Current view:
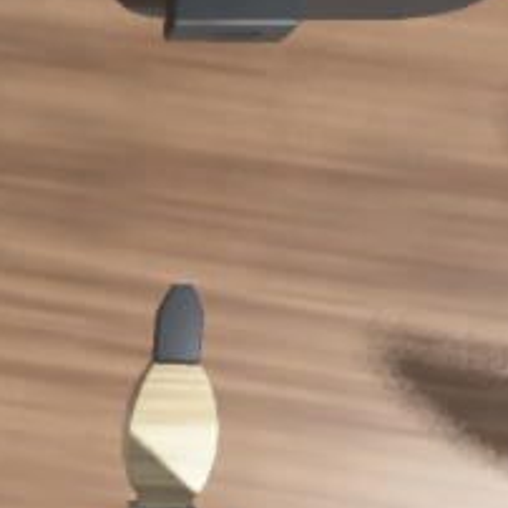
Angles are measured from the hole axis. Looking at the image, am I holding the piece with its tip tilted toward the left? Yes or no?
No
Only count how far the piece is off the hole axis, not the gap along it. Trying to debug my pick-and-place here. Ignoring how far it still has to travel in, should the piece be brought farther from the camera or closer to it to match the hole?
Closer
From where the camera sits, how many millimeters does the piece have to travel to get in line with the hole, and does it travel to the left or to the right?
3 mm, to the right
